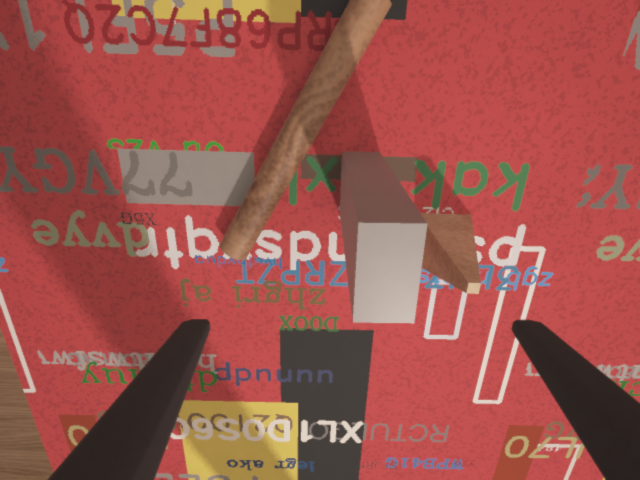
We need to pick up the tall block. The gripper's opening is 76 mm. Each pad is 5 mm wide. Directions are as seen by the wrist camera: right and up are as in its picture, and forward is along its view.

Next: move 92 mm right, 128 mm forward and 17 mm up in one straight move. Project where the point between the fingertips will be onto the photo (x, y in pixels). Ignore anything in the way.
(497, 247)

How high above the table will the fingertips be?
29 mm

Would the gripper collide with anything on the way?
Yes

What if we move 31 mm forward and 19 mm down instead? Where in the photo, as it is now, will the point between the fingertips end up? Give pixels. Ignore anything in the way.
(351, 362)

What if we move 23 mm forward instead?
(353, 309)

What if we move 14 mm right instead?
(414, 325)
